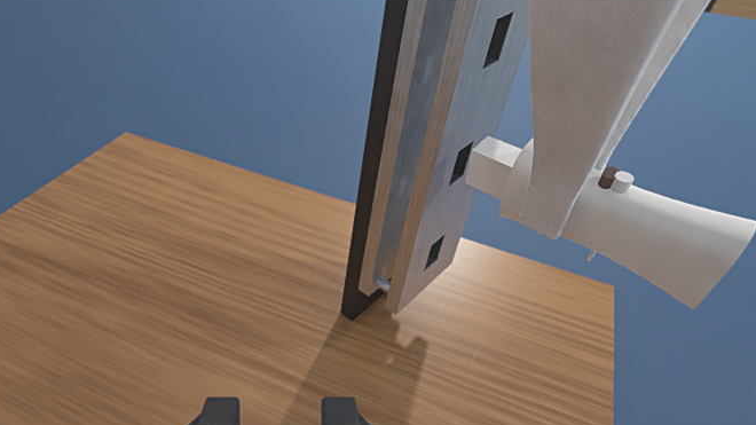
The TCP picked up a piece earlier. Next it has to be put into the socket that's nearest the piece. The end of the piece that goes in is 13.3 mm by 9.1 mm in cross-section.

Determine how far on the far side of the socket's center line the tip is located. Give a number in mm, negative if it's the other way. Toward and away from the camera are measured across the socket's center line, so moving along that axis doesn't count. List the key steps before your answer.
Tip at (475,159), socket at (461,163)
Gap along the axis ≈ 7.5 mm
Pushed straight in, it lands at (455,150)
Its miss has a component of 11.6 px nearer to the camera
Scale that way ≈ 1.0 px/mm
Offset = 11.6 / 1.0 = 11.6 mm
=> -11.6
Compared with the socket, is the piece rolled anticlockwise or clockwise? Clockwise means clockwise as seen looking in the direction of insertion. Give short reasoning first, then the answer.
Across its tip, its midline runs from (472,174) to (479,143)
Matched to the socket, that would run from (470,176) to (481,142)
So it's rolled about 10° anticlockwise
=> anticlockwise
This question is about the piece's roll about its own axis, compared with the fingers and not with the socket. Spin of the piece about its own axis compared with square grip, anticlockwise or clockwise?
clockwise
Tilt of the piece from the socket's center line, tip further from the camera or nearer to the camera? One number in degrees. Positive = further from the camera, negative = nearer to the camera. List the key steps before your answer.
If it were straight, the piece would be seen about 73° from end-on
It's seen about 72° from end-on
Its tail end leans 73 - 72 = 1° nearer to the camera, so its tip points further from the camera
=> 1
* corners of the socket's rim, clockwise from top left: (458,151), (473,142), (462,175), (449,185)
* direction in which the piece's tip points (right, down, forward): [-0.72, -0.47, 0.51]
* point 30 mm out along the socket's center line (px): (544,202)
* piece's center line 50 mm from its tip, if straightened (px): (643,235)
